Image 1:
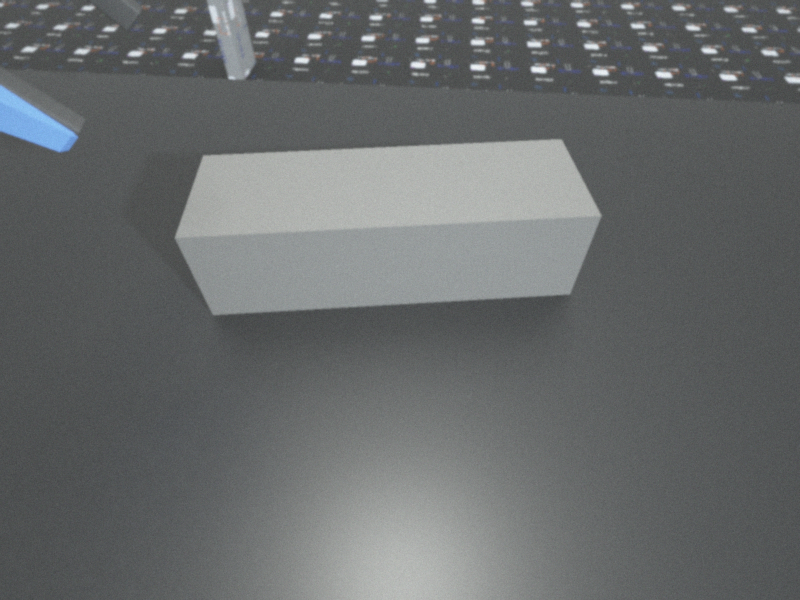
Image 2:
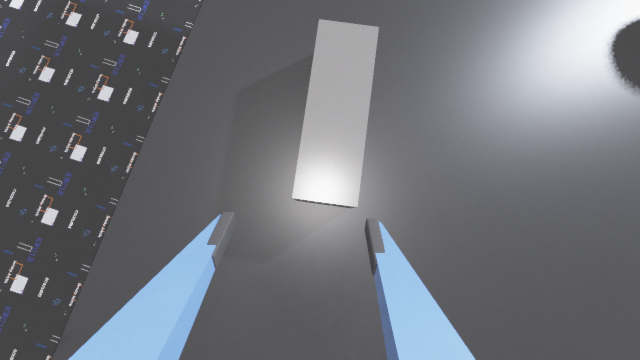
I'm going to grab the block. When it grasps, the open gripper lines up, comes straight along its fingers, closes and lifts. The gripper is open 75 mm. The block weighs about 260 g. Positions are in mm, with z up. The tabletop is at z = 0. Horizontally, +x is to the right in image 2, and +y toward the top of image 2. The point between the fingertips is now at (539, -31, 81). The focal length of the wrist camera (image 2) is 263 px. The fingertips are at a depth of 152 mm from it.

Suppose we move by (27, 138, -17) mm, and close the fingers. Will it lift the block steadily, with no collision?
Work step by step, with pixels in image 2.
Open fingertips: (288, 21) and (394, 26)
Their height above the table: 65 mm
Way in: clear.
Between the pads: nothing. They close 27 mm short of it.
Answer: No

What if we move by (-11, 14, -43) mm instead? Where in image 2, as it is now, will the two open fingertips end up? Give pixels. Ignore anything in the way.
(239, 198) and (340, 202)

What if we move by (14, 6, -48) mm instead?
(274, 209) and (372, 213)

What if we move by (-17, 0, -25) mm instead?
(222, 217) and (333, 222)

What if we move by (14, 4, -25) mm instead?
(267, 211) and (379, 216)
